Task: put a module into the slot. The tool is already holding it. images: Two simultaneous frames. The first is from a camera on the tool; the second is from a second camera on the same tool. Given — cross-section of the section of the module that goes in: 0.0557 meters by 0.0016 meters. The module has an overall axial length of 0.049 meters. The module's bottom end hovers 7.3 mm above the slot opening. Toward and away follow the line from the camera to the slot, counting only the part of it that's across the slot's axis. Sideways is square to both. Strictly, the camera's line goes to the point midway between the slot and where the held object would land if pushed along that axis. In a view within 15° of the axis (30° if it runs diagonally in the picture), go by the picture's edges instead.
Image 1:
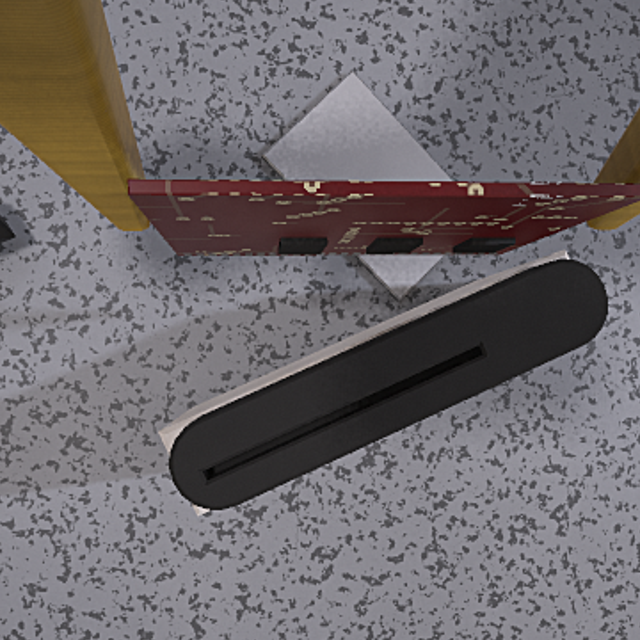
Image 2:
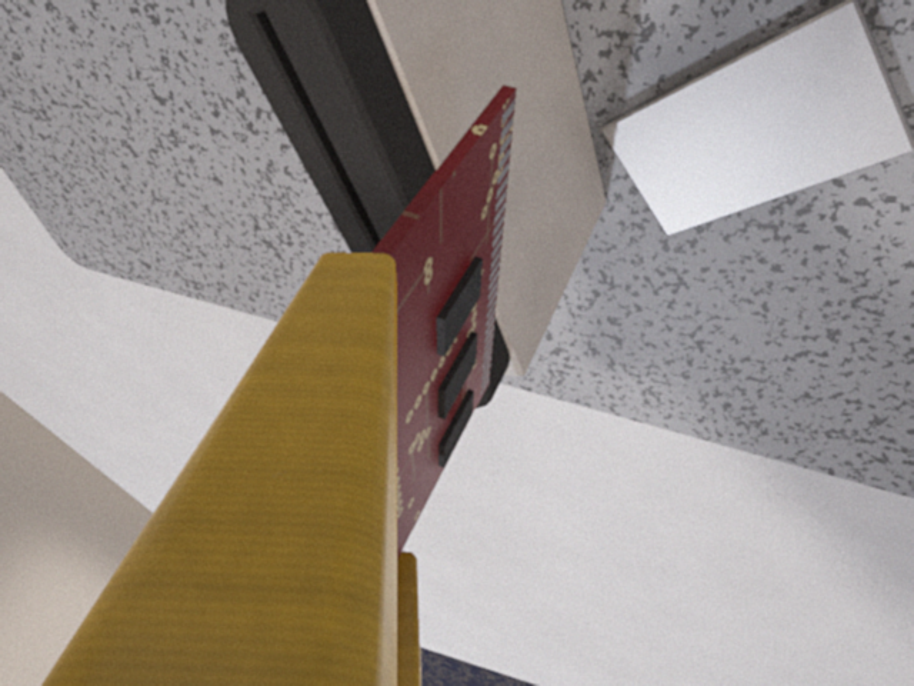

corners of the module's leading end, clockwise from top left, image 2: (503, 90), (516, 93), (489, 380), (481, 377)
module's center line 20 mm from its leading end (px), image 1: (359, 232)
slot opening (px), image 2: (348, 191)
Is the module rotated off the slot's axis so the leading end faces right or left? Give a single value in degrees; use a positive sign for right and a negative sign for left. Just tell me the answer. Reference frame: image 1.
-1
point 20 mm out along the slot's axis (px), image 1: (359, 422)
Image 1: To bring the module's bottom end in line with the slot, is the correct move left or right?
right
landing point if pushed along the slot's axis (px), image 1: (339, 256)
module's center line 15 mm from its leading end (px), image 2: (450, 343)
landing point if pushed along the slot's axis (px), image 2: (512, 238)
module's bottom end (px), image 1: (343, 250)
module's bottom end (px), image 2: (494, 269)
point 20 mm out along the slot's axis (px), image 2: (278, 269)
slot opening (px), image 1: (345, 412)
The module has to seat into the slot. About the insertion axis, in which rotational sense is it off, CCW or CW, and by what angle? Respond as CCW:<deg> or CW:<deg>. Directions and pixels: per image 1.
CW:23
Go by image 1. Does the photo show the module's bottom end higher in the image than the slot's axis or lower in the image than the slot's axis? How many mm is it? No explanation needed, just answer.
28 mm higher
